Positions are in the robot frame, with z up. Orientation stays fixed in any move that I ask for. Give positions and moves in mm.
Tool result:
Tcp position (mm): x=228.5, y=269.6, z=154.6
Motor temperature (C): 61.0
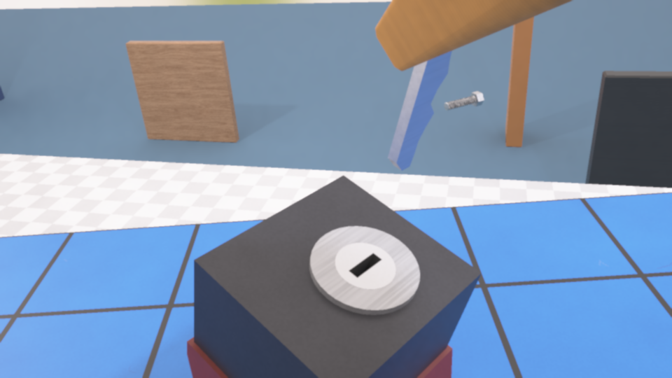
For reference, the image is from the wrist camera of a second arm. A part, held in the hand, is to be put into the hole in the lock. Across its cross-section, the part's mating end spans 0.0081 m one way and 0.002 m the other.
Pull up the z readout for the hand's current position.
154.6 mm

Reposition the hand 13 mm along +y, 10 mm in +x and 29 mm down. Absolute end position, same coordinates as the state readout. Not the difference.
x=238.5, y=282.6, z=125.6
